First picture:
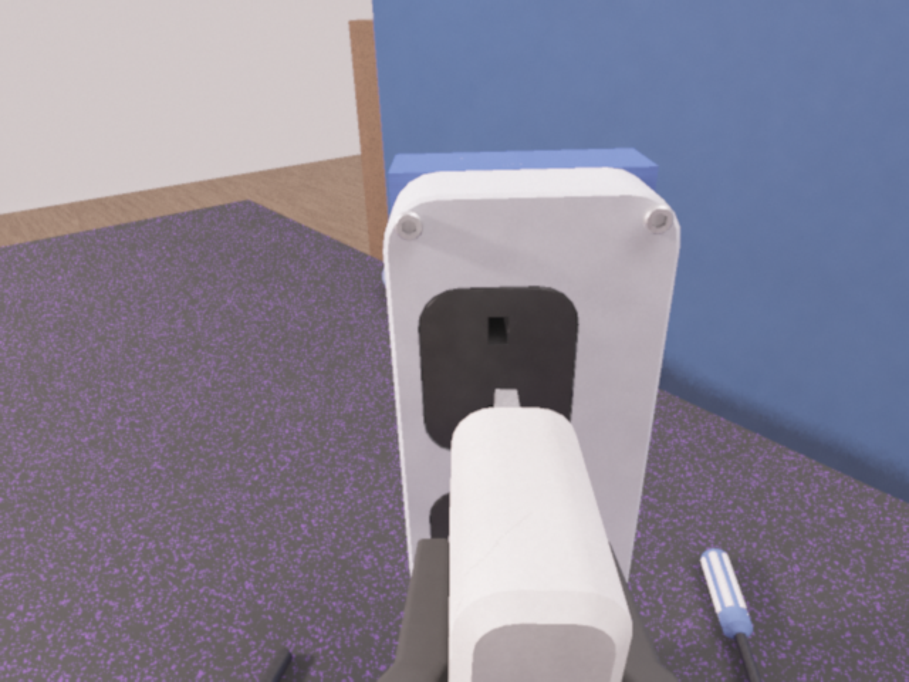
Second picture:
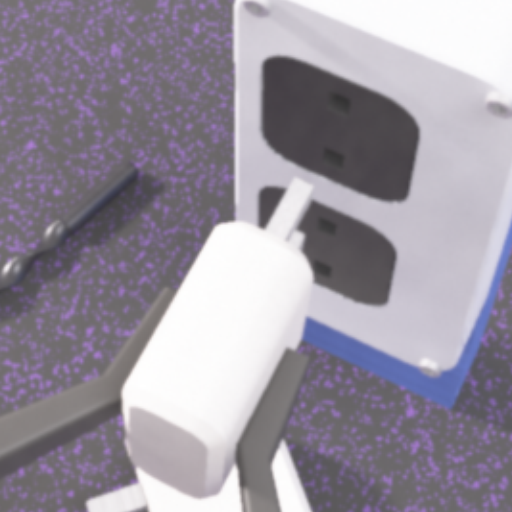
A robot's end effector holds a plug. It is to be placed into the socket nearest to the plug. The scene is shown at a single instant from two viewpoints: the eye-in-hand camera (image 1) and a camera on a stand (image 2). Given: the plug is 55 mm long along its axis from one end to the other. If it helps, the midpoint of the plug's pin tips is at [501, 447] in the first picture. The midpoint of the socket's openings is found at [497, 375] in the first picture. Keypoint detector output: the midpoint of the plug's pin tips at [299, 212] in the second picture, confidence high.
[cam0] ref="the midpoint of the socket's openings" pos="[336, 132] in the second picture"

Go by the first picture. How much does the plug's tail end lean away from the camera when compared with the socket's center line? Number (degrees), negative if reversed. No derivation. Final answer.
-0.3
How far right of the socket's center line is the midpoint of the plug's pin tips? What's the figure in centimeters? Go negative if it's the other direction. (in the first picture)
-0.1
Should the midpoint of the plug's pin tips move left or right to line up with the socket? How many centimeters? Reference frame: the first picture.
right, 0.1 cm
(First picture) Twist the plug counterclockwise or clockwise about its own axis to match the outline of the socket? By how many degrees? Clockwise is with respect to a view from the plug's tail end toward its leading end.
counterclockwise, 2.7°
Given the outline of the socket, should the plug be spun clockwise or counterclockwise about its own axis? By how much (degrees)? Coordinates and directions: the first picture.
counterclockwise, 2.7°
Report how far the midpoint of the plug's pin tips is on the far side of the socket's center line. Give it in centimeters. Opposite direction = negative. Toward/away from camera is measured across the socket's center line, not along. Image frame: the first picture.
+0.7
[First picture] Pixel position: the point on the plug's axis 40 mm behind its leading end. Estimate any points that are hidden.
[521, 620]
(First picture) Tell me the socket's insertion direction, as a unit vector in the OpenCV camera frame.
[0.00, -0.47, 0.88]
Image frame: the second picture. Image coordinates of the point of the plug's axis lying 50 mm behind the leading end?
[181, 429]
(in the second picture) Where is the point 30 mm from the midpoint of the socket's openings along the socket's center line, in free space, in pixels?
[269, 254]
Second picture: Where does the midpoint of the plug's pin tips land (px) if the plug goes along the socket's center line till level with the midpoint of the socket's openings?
[333, 150]
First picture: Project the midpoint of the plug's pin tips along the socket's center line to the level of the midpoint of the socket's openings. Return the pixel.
[496, 404]
